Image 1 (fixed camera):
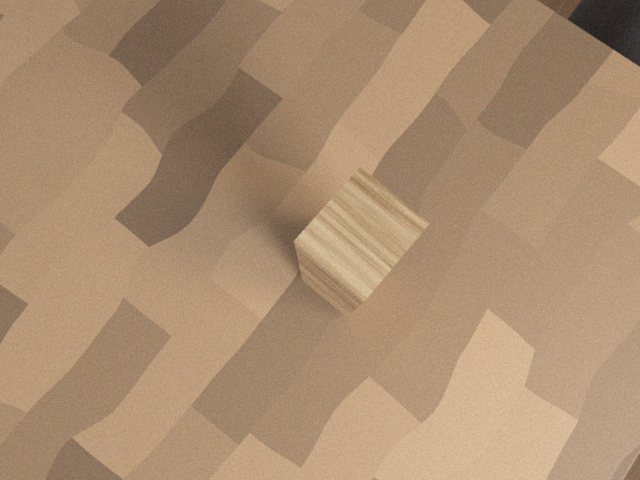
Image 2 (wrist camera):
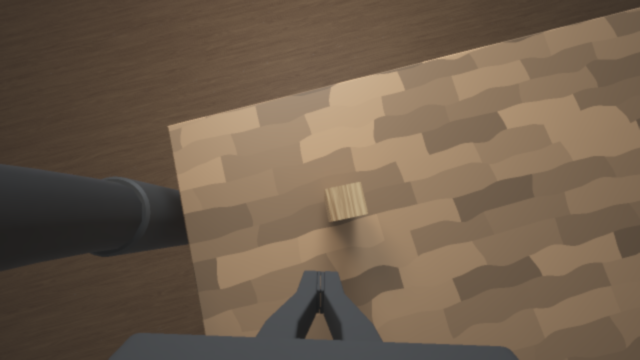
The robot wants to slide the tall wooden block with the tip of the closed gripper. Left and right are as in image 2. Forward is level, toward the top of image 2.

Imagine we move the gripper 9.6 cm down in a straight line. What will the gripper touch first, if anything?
Nothing
